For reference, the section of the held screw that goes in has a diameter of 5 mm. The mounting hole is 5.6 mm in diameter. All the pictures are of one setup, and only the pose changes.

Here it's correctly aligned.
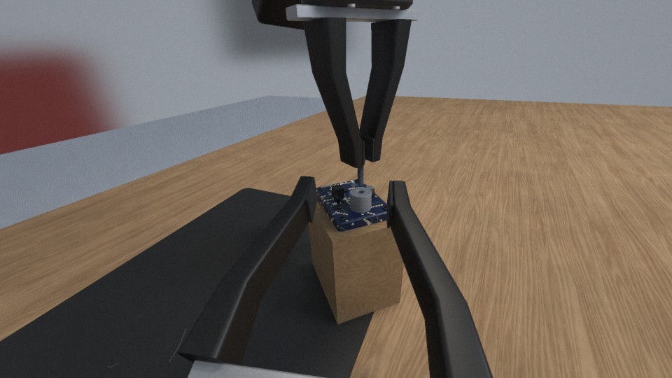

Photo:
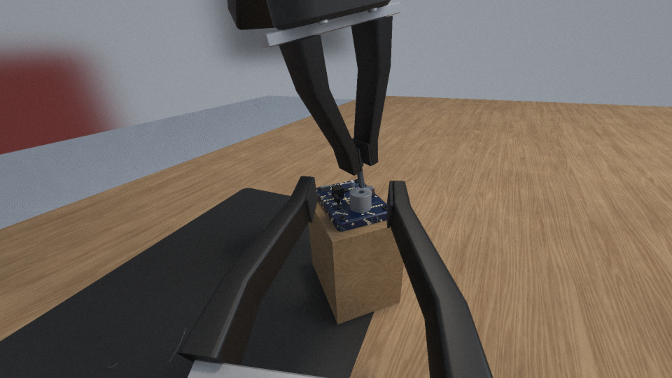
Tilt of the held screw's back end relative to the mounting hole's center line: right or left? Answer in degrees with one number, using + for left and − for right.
+7.4
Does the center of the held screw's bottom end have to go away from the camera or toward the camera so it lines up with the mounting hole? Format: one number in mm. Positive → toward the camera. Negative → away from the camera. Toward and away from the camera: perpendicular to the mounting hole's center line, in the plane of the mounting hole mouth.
+0.5
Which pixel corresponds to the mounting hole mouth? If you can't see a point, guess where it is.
(360, 191)
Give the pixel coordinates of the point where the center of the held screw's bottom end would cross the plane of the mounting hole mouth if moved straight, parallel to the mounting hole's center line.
(362, 191)
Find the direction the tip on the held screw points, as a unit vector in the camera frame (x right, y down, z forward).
[0.18, 0.81, 0.55]

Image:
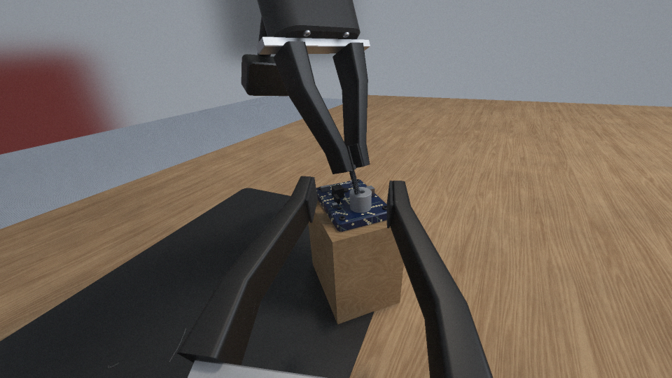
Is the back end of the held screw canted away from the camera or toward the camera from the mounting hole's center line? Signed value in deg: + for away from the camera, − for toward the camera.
+18.7
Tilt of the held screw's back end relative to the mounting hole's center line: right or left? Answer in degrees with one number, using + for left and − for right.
+14.0
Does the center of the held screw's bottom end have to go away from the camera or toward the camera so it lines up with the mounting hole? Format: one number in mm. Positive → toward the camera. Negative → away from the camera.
-6.1
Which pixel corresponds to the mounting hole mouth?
(360, 191)
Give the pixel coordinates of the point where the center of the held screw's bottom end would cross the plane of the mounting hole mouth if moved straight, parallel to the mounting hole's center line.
(357, 195)
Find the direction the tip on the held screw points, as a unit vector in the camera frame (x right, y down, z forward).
[0.26, 0.96, 0.13]

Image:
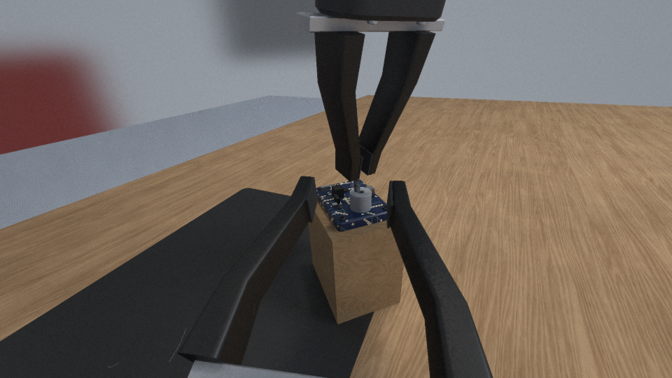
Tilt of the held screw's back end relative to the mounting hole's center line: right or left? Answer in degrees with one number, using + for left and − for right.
+2.5
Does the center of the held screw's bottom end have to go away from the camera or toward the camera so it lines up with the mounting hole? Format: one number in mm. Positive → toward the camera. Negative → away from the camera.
-4.5
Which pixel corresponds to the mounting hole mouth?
(360, 191)
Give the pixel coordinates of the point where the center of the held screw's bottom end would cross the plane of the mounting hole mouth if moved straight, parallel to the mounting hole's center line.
(357, 194)
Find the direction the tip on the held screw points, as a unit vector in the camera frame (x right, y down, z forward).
[0.11, 0.73, 0.68]

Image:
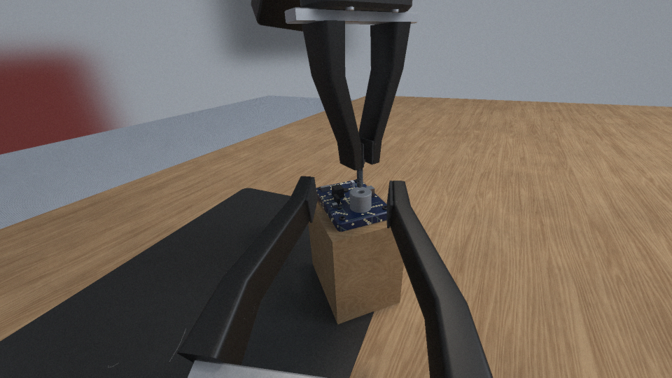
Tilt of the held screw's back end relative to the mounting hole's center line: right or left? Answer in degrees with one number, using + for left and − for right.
0.0
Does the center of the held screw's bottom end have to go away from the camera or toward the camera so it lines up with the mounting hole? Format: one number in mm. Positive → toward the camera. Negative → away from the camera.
-1.1
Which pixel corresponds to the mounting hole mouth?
(360, 191)
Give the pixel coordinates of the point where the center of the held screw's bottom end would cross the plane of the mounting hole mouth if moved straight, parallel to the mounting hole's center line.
(359, 192)
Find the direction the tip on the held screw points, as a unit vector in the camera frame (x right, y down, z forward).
[0.04, 0.89, 0.46]

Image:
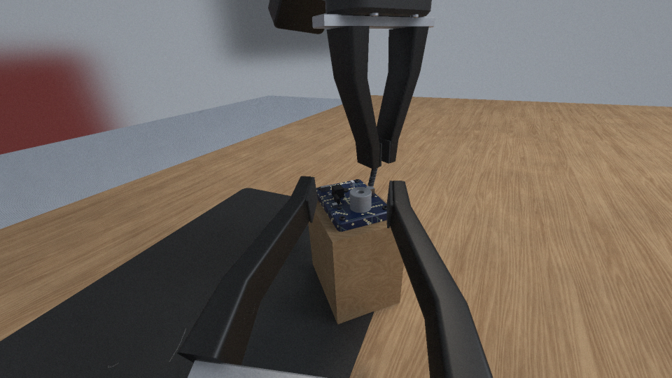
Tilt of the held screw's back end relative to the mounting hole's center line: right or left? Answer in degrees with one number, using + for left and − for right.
-12.0
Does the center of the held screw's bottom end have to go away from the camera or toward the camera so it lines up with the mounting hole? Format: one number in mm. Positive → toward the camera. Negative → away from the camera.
+3.7
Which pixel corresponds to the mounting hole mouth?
(360, 191)
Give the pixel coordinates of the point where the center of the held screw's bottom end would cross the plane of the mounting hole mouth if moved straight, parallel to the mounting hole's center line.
(370, 189)
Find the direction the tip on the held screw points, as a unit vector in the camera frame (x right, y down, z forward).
[-0.18, 0.93, 0.33]

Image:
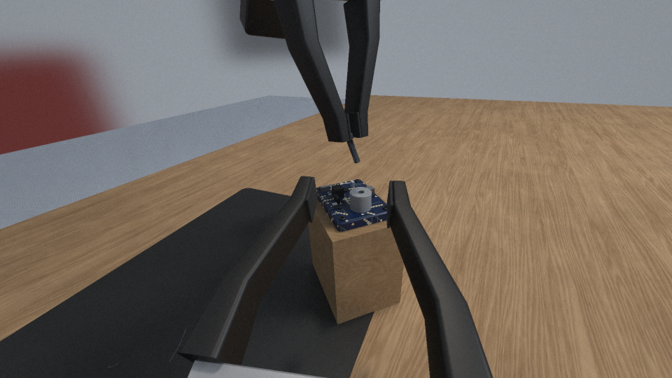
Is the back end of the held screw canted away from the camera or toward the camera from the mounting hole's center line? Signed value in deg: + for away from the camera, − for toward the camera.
-2.6
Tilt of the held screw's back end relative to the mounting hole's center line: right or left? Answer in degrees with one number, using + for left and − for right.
+17.8
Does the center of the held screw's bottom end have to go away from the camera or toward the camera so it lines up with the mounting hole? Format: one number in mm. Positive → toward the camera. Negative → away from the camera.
+3.0
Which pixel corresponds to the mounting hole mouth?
(360, 191)
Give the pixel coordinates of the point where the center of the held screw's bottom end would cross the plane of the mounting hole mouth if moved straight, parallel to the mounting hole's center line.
(357, 189)
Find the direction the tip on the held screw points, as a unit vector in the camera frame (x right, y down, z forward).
[0.35, 0.82, 0.45]

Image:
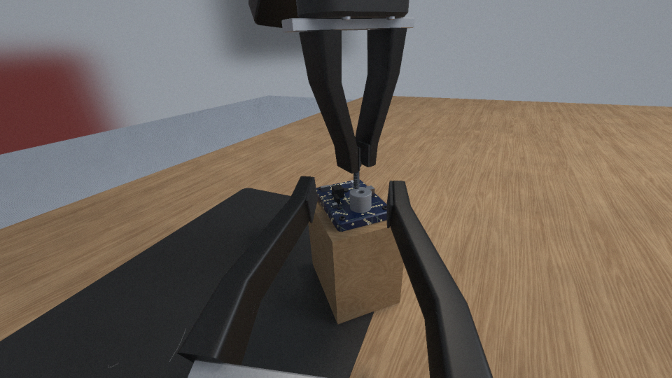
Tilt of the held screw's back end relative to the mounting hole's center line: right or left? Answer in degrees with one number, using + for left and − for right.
-0.3
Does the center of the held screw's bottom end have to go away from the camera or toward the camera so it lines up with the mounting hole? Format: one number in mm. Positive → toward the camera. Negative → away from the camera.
+2.9
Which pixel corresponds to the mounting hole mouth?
(360, 191)
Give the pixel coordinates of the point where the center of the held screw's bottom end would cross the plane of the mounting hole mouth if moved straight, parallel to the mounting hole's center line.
(356, 189)
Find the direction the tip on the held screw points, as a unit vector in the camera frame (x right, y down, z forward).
[0.04, 0.87, 0.49]
